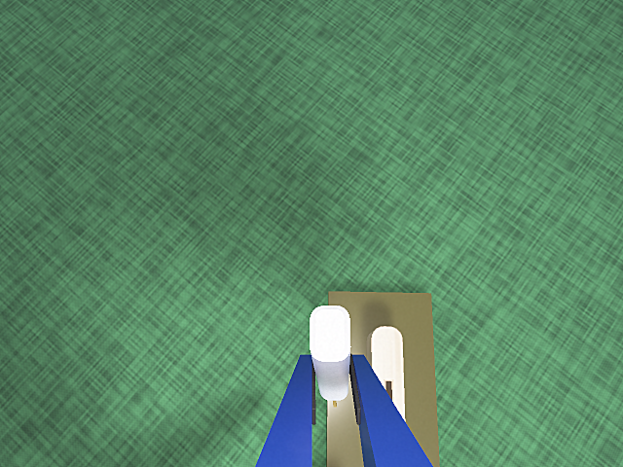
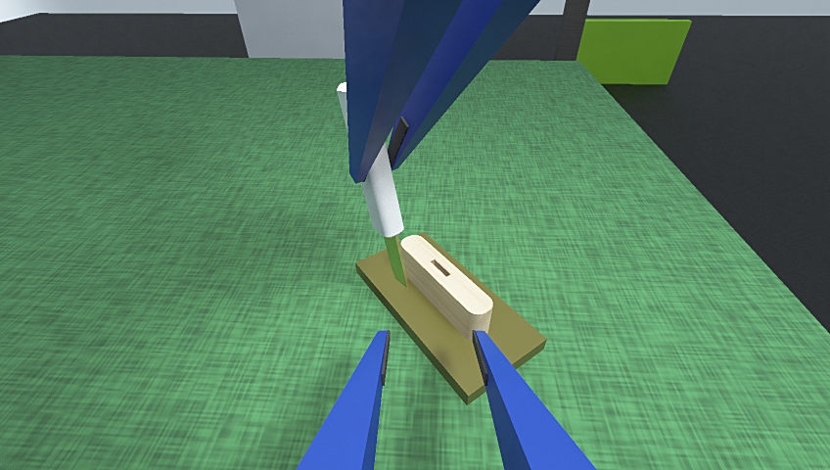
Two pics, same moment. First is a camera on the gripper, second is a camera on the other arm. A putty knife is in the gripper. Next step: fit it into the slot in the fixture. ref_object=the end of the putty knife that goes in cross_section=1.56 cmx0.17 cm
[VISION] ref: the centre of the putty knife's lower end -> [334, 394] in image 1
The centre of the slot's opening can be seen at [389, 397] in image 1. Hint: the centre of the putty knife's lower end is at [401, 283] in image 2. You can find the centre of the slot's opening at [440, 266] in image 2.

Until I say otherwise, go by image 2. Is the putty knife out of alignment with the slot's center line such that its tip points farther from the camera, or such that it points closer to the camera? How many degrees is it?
Closer, 7 deg

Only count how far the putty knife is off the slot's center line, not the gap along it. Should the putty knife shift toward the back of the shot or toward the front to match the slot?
Toward the back

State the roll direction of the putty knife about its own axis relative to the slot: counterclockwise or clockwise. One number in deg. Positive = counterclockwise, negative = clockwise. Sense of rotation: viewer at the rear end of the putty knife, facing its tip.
1

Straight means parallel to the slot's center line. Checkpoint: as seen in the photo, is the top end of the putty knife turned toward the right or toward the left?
left

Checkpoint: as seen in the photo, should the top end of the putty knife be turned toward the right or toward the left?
right
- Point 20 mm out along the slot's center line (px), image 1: [395, 399]
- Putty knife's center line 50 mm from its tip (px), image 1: [333, 375]
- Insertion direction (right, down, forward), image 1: [0.00, 0.28, 0.96]
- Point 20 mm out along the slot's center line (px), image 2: [441, 243]
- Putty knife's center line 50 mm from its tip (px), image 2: [384, 213]
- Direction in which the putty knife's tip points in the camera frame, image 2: [0.17, 0.84, 0.52]
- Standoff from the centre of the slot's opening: 1 mm
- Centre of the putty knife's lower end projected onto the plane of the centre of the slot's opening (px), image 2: [401, 284]
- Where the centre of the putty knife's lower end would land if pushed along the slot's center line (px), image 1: [334, 394]
